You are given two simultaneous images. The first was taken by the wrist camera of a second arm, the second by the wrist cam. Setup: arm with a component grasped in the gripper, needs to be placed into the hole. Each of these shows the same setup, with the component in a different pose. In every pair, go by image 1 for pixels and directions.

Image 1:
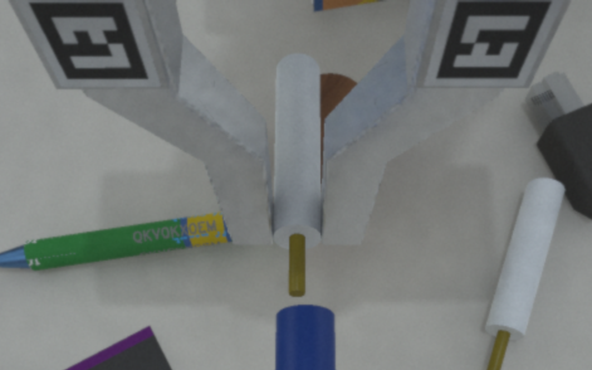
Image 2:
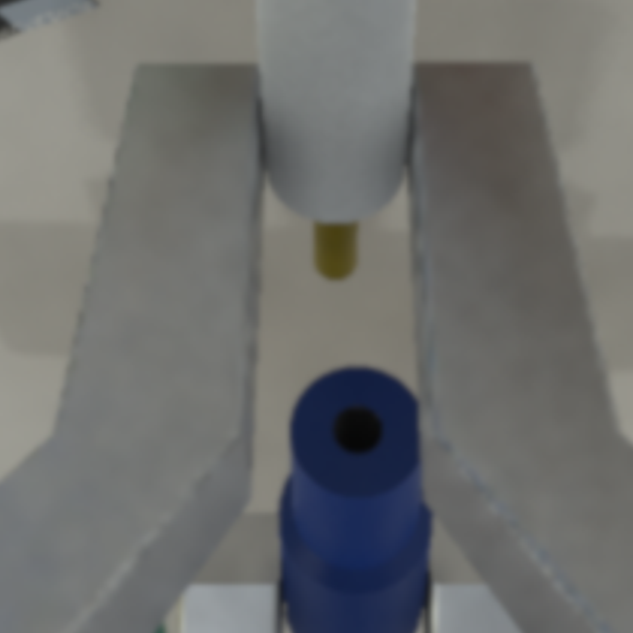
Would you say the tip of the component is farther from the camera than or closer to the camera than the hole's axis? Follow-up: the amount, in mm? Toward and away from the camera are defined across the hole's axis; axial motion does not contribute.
11 mm farther

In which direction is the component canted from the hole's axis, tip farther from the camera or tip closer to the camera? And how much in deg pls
0 deg

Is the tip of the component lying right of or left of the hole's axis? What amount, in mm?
2 mm left

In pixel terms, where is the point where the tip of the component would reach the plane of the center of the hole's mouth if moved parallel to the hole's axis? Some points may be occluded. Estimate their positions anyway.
(296, 335)

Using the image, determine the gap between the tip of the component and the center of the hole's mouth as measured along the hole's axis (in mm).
10

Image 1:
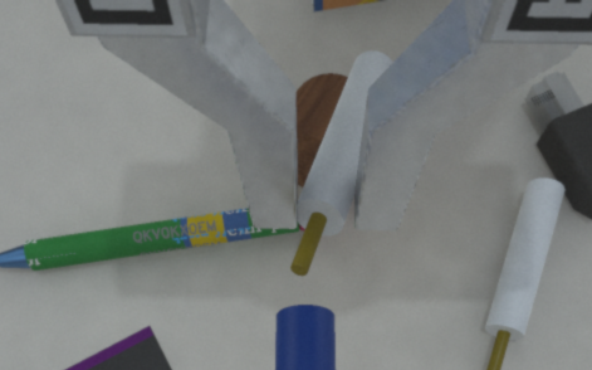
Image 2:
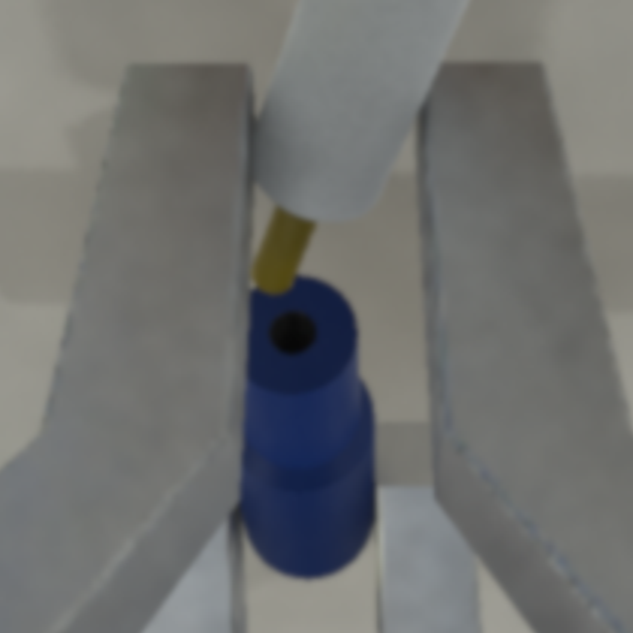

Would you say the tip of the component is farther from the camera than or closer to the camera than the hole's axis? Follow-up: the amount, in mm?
0 mm

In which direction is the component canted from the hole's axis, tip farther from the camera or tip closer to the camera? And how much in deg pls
7 deg closer

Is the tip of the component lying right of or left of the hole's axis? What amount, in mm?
1 mm left

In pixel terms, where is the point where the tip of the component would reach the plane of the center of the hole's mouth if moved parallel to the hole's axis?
(298, 316)

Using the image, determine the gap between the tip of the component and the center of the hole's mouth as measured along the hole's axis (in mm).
10

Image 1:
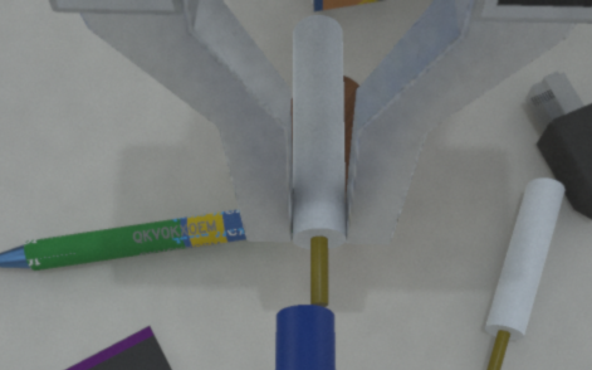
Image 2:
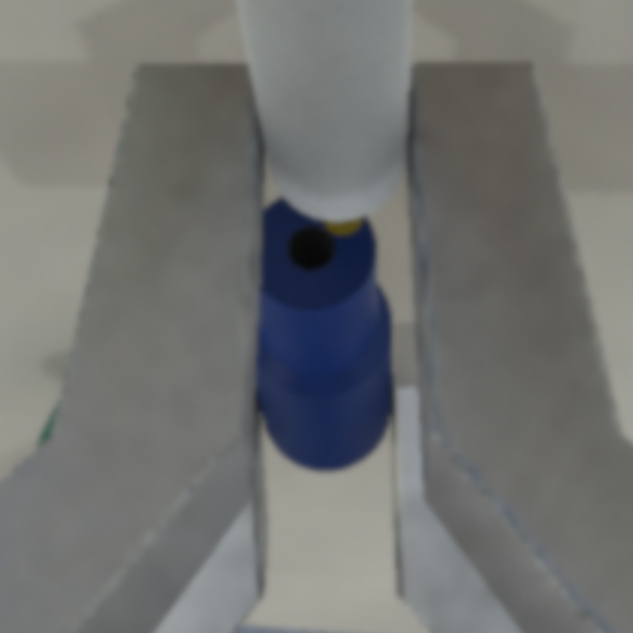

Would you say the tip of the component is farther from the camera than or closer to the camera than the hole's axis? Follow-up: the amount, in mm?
2 mm farther

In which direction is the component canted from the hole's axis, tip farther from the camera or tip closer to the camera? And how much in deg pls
8 deg farther

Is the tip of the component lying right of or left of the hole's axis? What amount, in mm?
3 mm right

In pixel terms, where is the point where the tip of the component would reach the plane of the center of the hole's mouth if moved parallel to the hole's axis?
(319, 319)

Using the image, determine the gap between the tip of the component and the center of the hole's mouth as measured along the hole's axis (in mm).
3

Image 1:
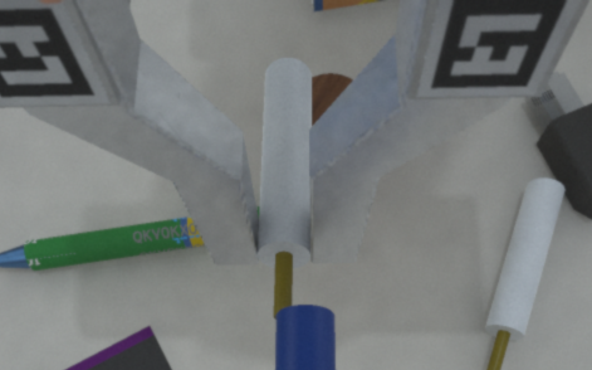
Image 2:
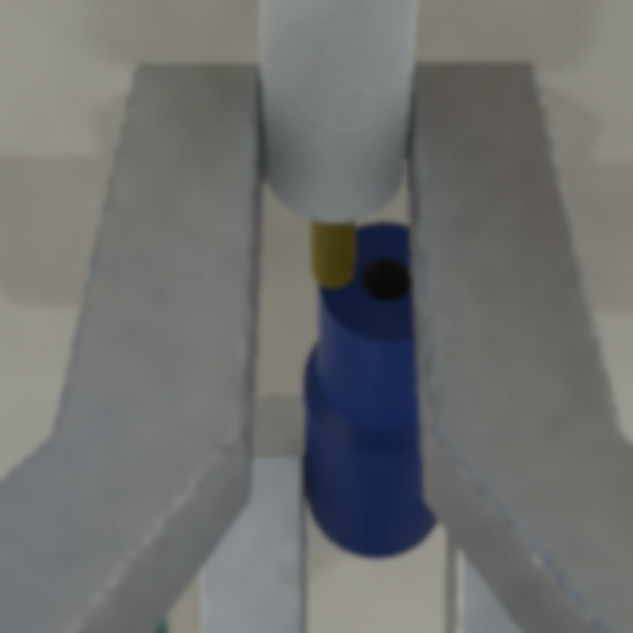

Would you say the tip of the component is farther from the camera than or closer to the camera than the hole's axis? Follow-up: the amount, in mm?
1 mm farther

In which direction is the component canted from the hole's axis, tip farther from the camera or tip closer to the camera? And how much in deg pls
2 deg closer

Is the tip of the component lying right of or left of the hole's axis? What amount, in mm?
5 mm left

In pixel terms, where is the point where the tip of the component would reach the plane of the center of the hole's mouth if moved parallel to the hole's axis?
(282, 318)

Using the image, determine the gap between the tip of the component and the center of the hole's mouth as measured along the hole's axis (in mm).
0

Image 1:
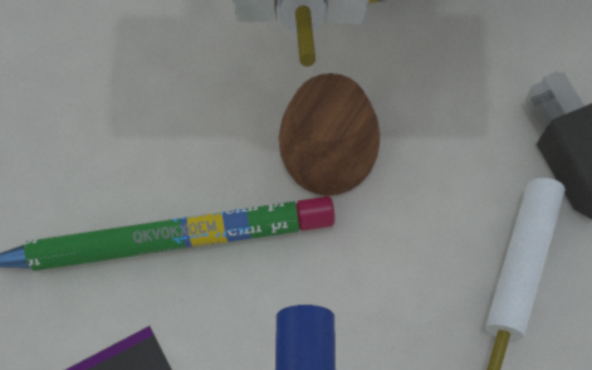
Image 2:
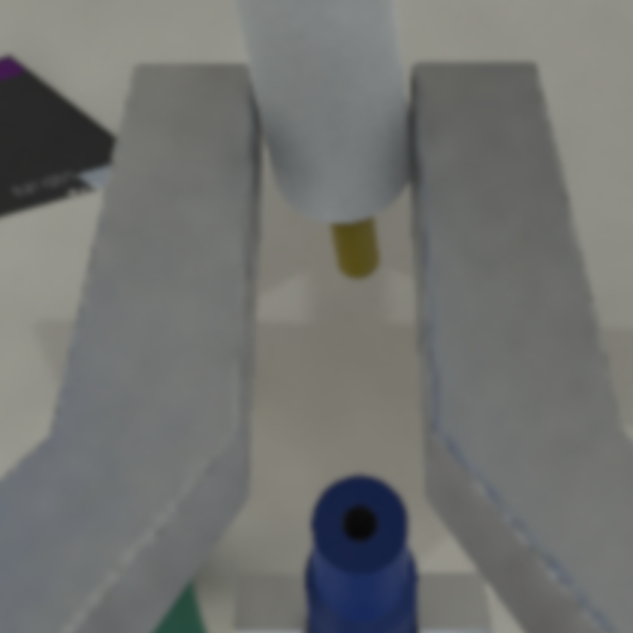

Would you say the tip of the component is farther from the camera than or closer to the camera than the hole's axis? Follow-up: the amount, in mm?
3 mm closer

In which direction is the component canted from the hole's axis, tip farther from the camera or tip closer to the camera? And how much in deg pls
0 deg

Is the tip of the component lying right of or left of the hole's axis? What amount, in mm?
1 mm right

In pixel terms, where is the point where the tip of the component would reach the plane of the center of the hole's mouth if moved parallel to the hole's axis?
(308, 310)

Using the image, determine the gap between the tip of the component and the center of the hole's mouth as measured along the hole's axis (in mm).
64

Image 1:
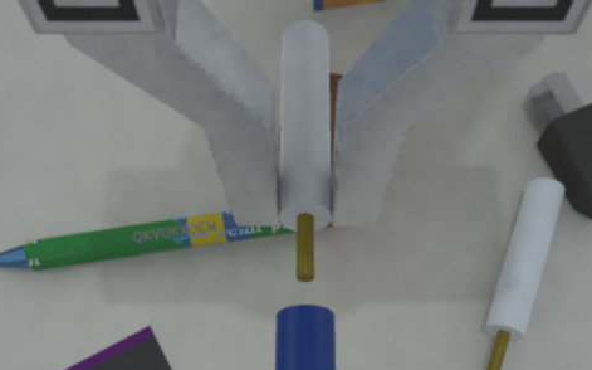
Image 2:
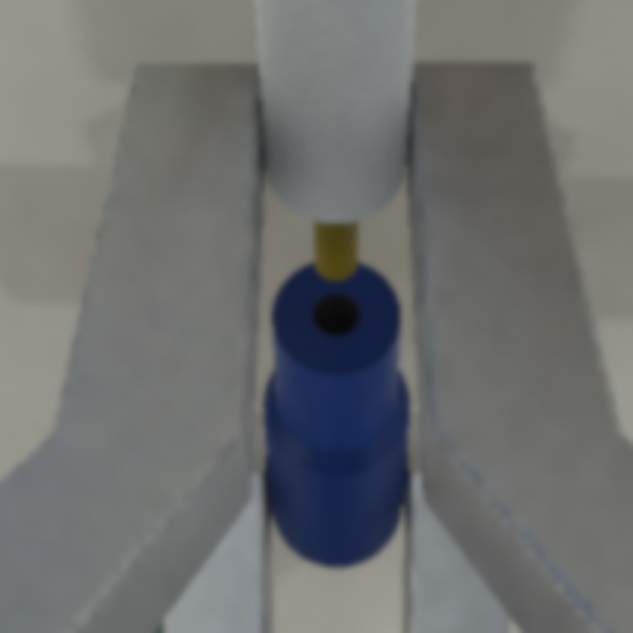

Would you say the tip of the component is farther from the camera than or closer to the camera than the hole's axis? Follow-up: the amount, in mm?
0 mm

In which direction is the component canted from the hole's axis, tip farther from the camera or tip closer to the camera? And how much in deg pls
0 deg

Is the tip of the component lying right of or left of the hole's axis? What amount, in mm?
0 mm

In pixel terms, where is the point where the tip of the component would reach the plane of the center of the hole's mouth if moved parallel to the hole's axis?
(305, 316)

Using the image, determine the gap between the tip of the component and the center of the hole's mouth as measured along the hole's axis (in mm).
9
